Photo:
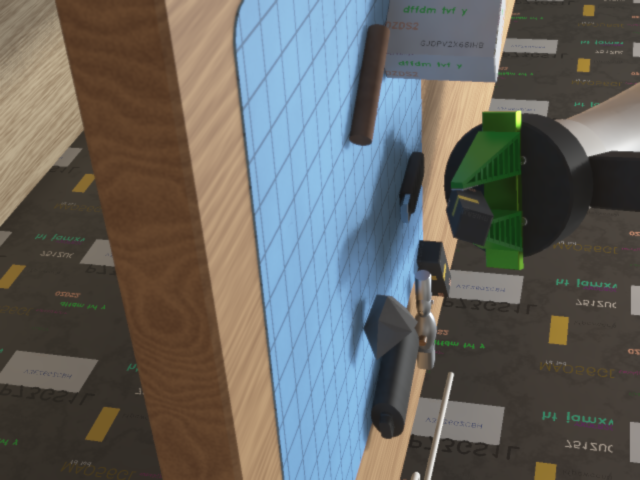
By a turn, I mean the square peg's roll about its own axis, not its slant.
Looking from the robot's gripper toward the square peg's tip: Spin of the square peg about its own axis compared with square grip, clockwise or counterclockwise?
counterclockwise

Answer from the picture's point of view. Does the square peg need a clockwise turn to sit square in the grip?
no

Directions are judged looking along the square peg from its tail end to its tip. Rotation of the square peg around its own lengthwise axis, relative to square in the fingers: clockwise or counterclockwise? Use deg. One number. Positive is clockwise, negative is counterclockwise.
-19
